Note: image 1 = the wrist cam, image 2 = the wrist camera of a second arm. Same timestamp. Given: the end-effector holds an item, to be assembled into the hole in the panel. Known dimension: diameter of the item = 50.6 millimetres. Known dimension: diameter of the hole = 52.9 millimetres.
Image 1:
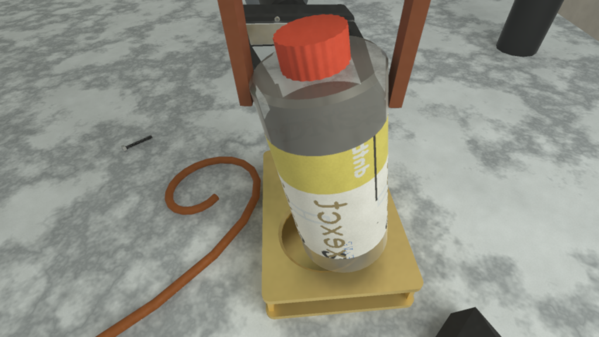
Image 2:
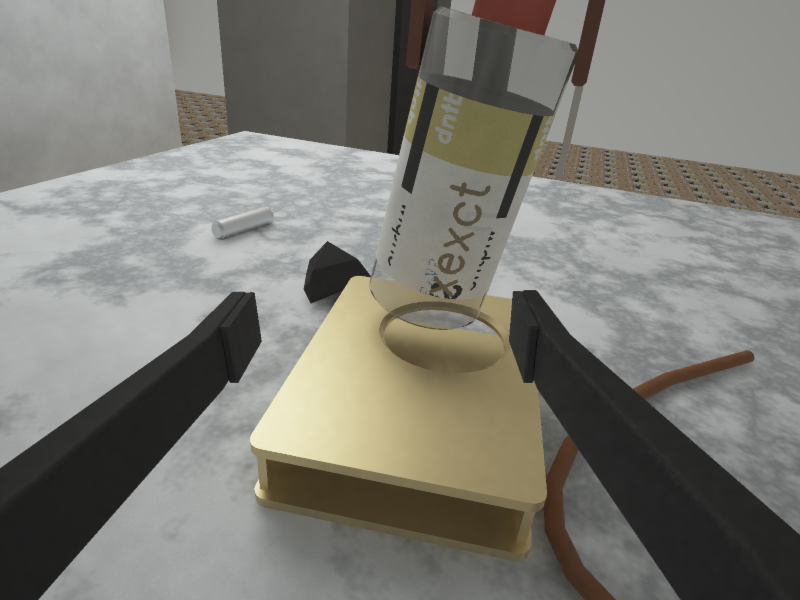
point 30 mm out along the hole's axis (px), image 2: (452, 270)
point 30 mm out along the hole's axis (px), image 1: (323, 201)
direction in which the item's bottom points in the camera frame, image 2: [-0.23, 0.83, 0.51]
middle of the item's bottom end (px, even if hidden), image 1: (343, 234)
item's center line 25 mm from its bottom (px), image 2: (439, 249)
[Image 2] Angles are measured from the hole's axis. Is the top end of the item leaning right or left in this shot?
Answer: Right.
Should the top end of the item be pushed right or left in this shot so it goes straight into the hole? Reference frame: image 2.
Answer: Left.
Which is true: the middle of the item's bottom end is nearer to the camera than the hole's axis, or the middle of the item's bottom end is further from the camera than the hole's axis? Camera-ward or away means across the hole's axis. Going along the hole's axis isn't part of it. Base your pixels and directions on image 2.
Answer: further
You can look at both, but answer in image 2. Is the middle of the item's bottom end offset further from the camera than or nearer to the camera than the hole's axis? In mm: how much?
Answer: 11.0 mm further
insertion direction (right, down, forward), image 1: [0.02, 0.71, 0.70]
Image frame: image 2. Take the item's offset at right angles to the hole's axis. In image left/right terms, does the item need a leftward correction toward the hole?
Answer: No
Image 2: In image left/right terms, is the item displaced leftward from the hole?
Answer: Yes
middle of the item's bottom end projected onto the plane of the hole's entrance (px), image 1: (342, 243)
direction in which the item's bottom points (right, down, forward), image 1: [0.19, 0.70, 0.68]
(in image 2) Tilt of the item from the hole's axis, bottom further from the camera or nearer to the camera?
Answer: further
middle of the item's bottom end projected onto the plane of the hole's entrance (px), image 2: (421, 317)
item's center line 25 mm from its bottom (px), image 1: (339, 209)
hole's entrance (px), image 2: (444, 333)
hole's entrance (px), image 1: (322, 231)
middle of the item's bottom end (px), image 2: (423, 298)
